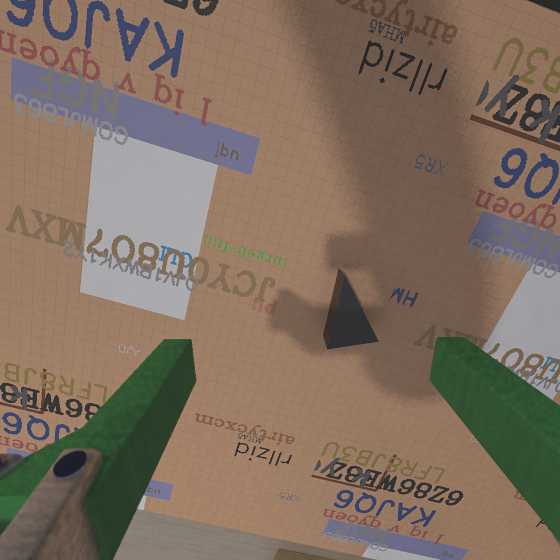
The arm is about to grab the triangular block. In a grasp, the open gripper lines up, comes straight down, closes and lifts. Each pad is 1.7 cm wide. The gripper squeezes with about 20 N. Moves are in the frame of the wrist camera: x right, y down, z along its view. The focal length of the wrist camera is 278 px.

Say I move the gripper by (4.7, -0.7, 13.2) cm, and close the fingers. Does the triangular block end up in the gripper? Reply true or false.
true
